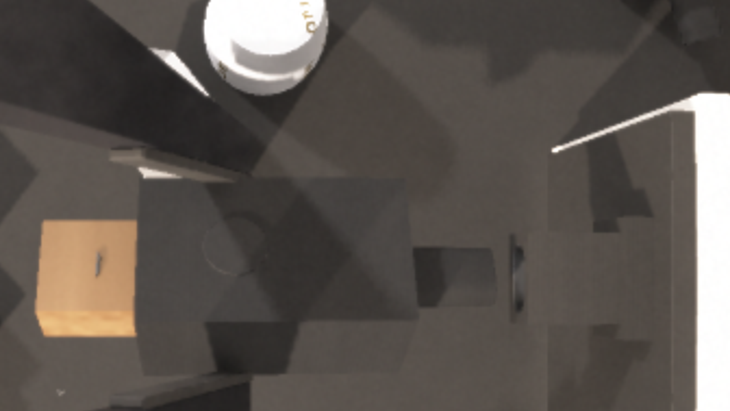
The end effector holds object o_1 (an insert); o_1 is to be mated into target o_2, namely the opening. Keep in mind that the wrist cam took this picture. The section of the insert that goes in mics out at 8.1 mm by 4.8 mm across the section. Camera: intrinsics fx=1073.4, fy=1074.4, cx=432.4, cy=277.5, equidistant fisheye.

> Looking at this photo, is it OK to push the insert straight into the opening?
Not yet. Turn the insert 27° clockwise, as seen from its rear end. Then slide it straight in.
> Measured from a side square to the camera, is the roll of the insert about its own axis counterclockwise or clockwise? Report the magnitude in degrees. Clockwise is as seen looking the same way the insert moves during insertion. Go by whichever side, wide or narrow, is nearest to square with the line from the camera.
counterclockwise, 27°
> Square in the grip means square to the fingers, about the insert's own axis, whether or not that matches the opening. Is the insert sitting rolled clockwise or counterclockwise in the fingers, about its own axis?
counterclockwise
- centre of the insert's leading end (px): (491, 276)
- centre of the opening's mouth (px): (518, 278)
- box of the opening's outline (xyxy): [512, 245, 524, 311]
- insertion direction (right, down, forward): [0.98, 0.00, 0.20]
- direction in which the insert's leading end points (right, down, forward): [0.98, 0.00, 0.19]
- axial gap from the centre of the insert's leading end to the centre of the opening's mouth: 3.7 mm
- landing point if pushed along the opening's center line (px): (518, 276)
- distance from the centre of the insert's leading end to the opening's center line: 0.2 mm
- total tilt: 0°
